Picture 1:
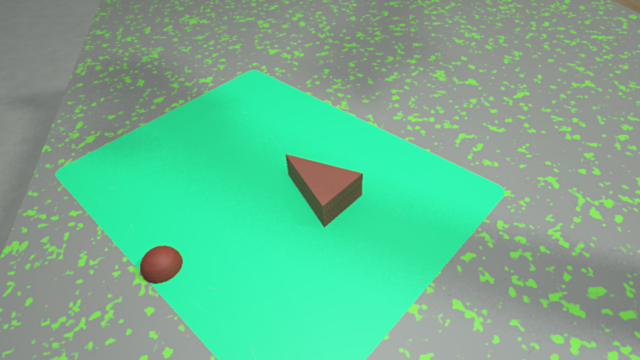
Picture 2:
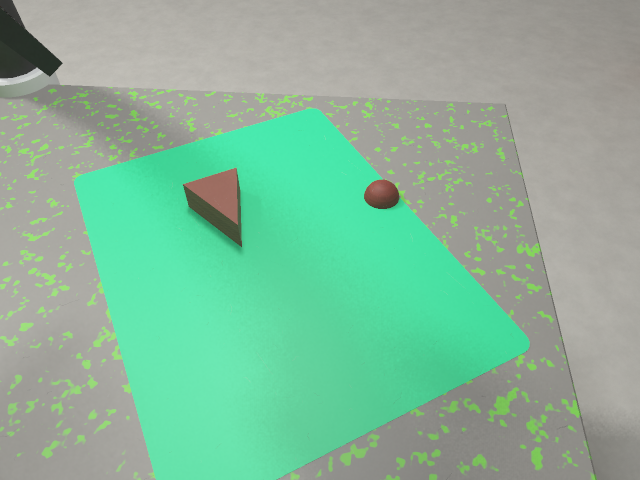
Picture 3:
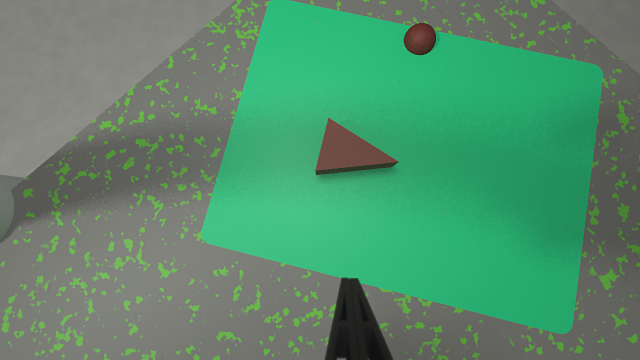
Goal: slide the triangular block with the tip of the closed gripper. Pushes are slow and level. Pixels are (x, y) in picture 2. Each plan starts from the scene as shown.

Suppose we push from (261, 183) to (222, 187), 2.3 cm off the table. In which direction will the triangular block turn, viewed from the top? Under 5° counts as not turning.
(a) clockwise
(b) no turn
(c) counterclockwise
c

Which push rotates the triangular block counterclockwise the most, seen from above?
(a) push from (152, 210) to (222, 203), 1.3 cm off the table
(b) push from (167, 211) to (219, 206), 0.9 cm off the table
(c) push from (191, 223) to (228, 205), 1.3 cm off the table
(c)

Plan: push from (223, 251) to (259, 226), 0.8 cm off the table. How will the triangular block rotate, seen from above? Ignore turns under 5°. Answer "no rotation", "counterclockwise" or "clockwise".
counterclockwise

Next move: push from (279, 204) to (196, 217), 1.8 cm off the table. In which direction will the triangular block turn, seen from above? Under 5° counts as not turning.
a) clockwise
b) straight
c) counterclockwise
a

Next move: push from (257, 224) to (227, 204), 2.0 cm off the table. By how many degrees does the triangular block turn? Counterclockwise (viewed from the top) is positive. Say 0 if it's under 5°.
-35

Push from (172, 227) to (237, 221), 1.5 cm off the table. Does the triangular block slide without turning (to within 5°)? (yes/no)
no

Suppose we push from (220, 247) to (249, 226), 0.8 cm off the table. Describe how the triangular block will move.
It slides, and turns counterclockwise by about 25° (seen from above).
